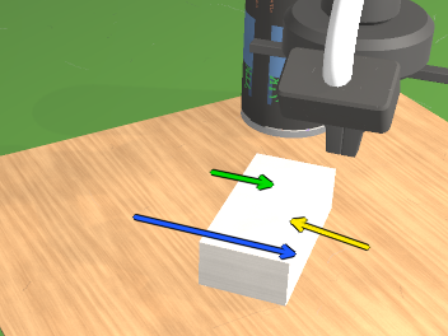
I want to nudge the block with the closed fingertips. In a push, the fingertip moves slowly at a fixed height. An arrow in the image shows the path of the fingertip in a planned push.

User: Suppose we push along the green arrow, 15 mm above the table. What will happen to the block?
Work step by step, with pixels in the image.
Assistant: The push goes from (212, 172) to (270, 184).
In the image, it goes mostly right.
The center of mass is at (270, 224).
The push's line passes above the center of mass.
Pushing right, above the center of mass, turns it clockwise.
Answer: It slides, and turns clockwise by about 20° (seen from above).
